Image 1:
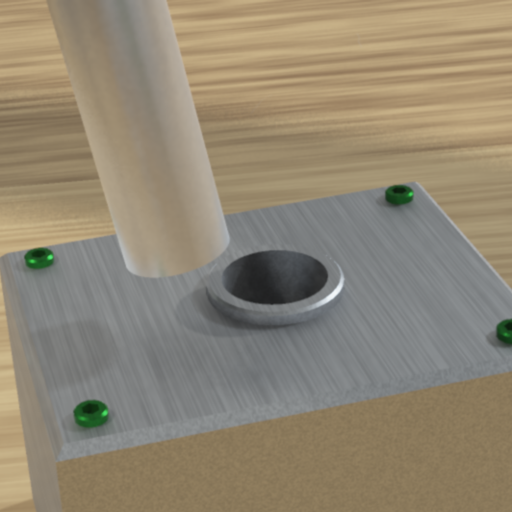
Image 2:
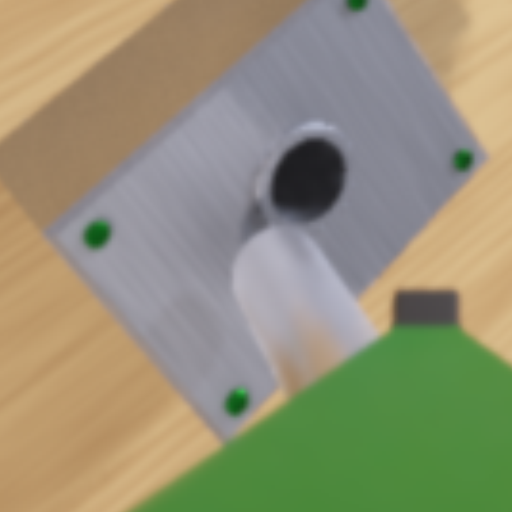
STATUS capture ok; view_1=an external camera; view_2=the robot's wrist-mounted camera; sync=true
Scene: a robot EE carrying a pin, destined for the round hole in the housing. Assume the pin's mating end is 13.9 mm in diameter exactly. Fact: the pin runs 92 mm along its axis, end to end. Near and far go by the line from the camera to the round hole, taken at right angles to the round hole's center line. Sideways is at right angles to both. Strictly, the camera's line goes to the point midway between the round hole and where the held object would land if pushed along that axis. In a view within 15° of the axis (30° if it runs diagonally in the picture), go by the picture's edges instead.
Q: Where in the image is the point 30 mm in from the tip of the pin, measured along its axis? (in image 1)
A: (115, 33)

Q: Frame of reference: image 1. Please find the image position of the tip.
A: (177, 250)

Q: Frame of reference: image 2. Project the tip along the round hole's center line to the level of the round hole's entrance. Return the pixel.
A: (255, 253)

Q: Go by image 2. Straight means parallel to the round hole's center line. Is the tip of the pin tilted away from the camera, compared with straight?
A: Yes

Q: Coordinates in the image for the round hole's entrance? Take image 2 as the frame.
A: (309, 180)

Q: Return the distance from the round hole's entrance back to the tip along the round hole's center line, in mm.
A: 8.2 mm

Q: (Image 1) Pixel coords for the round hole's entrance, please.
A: (274, 276)

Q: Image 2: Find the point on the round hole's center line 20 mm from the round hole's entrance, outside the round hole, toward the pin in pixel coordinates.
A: (366, 216)

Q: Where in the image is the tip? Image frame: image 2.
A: (276, 270)

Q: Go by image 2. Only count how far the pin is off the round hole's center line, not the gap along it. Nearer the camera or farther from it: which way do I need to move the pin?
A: Farther from it.

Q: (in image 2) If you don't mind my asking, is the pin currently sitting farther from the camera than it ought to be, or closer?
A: closer

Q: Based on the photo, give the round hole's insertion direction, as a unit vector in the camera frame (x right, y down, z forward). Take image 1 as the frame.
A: [0.07, 0.86, 0.50]

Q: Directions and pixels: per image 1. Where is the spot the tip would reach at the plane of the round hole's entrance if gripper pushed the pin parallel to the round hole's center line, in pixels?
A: (181, 304)

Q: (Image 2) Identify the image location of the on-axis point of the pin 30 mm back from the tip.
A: (327, 357)

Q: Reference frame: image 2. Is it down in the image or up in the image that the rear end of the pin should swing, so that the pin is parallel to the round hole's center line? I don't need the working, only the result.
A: up

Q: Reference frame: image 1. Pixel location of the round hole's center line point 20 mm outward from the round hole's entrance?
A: (269, 143)

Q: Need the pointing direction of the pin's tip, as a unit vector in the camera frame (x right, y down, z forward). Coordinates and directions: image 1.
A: [0.25, 0.87, 0.42]

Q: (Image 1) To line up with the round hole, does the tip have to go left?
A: no

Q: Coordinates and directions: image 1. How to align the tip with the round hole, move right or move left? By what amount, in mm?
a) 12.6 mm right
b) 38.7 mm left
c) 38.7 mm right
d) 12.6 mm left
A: a
